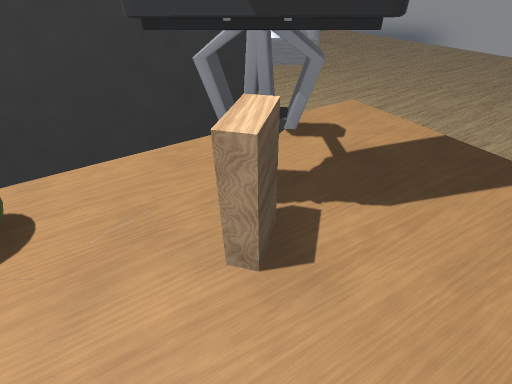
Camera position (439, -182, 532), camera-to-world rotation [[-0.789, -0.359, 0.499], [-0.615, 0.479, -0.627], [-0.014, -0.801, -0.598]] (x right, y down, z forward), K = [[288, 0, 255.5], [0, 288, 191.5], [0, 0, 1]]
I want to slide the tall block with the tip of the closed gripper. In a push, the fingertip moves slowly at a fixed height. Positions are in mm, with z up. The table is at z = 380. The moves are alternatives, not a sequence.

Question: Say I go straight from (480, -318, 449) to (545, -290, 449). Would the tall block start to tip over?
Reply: Yes

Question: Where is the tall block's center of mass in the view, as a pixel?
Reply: (251, 185)

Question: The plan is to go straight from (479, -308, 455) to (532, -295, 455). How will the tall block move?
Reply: It starts to tip over.
